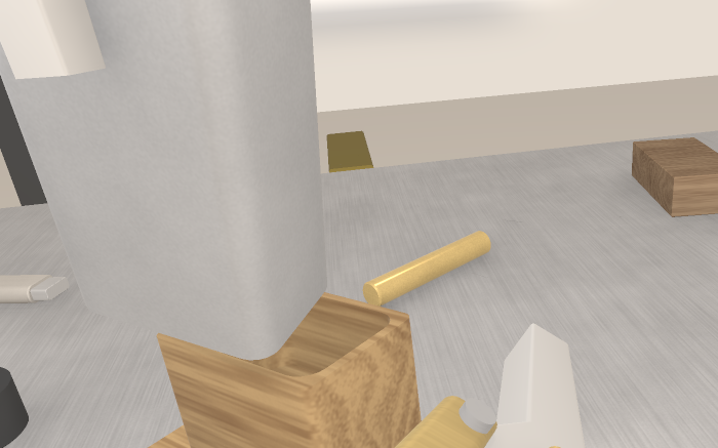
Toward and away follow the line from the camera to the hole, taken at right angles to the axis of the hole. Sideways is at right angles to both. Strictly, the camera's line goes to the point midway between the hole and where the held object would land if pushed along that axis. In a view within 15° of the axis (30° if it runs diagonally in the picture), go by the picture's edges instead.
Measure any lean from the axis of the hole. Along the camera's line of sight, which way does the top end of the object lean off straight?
Toward the camera

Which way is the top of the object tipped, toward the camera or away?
toward

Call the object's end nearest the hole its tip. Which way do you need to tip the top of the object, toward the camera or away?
away

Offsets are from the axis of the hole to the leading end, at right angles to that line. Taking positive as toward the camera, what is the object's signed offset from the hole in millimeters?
+1.9 mm

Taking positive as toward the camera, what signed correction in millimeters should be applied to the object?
-1.9 mm

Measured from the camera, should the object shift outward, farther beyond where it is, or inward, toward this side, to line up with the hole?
Outward

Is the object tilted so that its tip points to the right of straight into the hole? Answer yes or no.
no

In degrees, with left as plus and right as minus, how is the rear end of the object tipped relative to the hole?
-3°

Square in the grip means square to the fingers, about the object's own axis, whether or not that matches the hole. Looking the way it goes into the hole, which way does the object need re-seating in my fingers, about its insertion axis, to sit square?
Counterclockwise

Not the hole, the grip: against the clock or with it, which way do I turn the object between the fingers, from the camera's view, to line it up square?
against

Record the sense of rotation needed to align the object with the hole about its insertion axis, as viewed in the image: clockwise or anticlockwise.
clockwise

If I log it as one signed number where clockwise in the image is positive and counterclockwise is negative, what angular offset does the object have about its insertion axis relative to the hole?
-15°

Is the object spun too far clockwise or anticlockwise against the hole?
anticlockwise

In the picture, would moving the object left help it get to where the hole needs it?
No

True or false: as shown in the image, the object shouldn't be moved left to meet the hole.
True
